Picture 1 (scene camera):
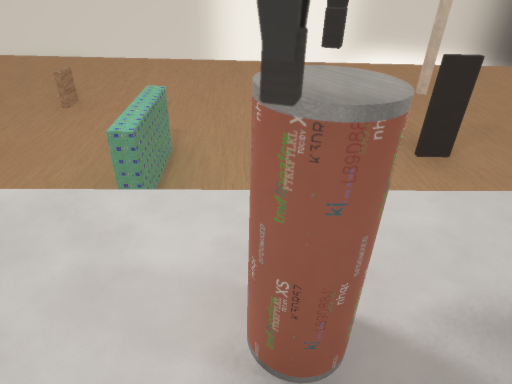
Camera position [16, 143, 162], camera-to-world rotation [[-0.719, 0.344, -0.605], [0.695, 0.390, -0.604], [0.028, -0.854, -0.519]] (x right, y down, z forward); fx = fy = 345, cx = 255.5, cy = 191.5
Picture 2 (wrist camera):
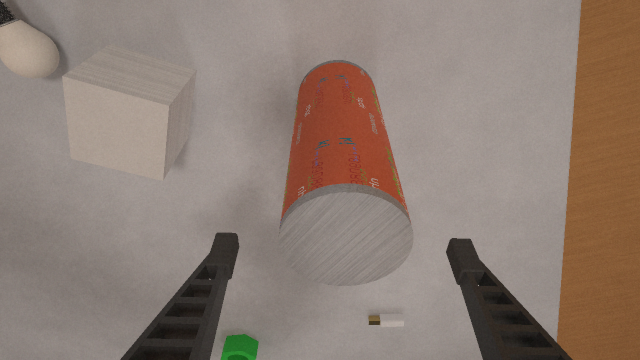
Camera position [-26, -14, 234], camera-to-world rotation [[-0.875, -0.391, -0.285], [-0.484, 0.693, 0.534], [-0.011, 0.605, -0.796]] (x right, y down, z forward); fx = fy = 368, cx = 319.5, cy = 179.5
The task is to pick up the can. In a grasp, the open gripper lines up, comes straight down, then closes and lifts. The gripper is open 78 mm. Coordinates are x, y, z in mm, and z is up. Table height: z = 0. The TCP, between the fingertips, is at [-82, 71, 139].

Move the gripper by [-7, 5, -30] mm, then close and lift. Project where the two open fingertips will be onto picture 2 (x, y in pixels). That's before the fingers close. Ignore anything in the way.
[261, 204] and [433, 208]

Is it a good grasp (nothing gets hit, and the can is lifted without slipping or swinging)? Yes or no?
Yes

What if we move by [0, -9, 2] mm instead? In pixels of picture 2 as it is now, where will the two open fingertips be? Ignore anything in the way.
[246, 230] and [465, 235]
